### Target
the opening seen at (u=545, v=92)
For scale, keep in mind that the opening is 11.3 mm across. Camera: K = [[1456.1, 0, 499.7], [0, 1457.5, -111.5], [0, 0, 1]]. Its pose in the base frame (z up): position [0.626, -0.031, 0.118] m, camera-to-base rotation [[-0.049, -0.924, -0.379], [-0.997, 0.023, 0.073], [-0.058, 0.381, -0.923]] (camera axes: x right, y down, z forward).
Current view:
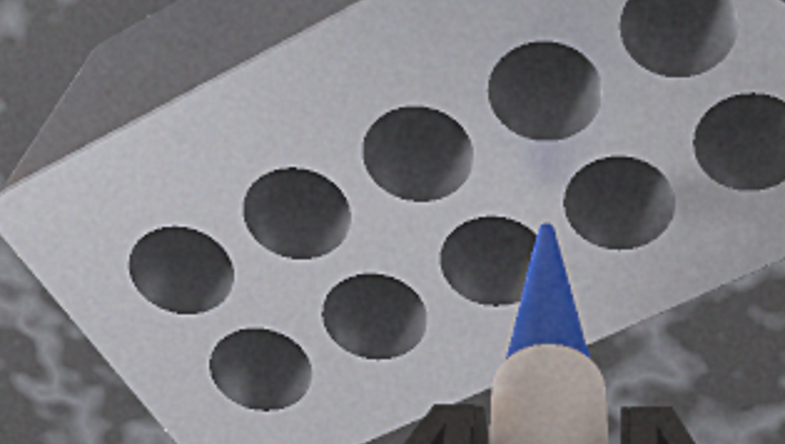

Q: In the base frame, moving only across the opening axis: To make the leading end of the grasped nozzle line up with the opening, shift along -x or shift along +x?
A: +x

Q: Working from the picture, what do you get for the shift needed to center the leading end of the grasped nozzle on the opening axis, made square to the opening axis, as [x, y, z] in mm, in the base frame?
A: [13.3, -0.2, 0.0]

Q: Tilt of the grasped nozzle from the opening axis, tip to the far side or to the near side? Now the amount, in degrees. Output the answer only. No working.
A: Far side, 2°

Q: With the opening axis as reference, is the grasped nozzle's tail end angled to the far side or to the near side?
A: Near side

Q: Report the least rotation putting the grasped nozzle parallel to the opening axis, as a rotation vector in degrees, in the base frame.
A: [-2, -1, 0]

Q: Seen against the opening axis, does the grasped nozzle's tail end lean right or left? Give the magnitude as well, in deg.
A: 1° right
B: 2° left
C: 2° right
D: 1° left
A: C

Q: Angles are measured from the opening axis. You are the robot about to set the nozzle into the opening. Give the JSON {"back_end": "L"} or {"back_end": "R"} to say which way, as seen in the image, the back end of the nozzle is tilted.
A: {"back_end": "R"}

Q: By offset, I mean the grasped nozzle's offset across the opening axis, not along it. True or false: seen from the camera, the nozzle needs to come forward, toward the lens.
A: True

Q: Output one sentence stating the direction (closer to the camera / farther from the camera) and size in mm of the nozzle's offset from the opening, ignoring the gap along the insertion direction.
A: The nozzle is 13.3 mm farther from the camera.

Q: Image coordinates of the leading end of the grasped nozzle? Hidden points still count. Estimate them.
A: (546, 230)

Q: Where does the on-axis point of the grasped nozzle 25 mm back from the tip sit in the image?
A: (548, 403)

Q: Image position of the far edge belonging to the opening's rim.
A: (542, 141)

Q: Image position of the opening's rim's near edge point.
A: (547, 41)

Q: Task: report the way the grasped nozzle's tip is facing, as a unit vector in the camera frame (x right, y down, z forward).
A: [0.02, -0.36, 0.93]

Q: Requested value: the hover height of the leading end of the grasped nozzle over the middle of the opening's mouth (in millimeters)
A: 4.1 mm

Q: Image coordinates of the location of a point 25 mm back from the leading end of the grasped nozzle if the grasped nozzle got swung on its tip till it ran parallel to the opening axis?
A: (537, 409)

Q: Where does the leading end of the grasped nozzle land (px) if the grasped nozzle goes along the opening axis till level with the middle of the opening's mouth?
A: (547, 206)
